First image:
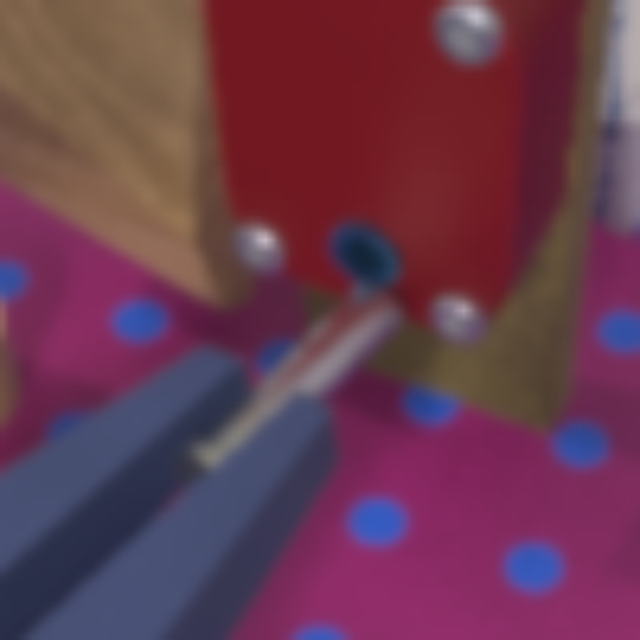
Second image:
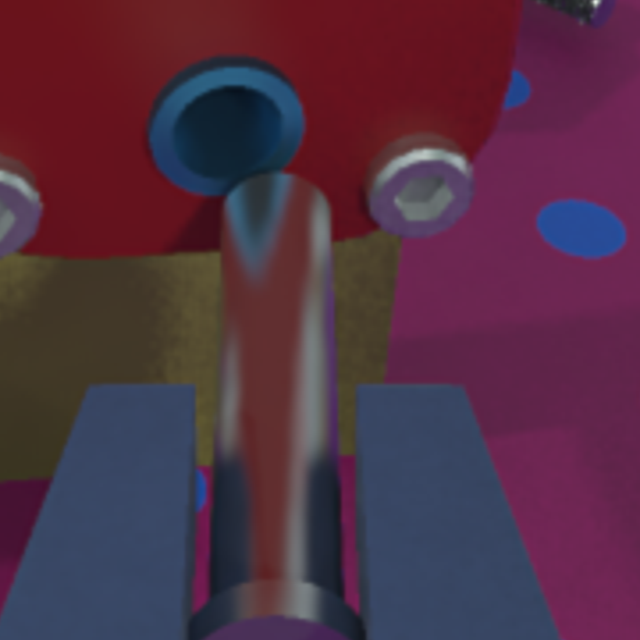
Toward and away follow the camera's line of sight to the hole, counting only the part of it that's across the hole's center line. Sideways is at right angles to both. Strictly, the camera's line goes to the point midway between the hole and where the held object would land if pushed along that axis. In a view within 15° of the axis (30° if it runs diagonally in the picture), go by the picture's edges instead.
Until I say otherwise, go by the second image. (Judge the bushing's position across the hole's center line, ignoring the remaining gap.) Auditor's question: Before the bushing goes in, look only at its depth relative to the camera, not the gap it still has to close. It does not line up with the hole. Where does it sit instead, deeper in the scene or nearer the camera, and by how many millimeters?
Deeper in the scene, 5 mm
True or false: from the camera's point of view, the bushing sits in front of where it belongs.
False
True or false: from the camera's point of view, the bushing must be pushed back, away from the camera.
False
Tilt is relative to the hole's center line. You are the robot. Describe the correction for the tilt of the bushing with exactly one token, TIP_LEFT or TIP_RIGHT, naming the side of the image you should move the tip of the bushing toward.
TIP_LEFT
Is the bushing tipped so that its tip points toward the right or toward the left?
Its tip points toward the right.
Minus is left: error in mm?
1 mm
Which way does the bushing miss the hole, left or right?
right
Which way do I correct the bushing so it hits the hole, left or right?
left
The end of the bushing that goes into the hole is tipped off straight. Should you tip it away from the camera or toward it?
toward
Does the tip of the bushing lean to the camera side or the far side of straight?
It leans to the far side, by 4°.
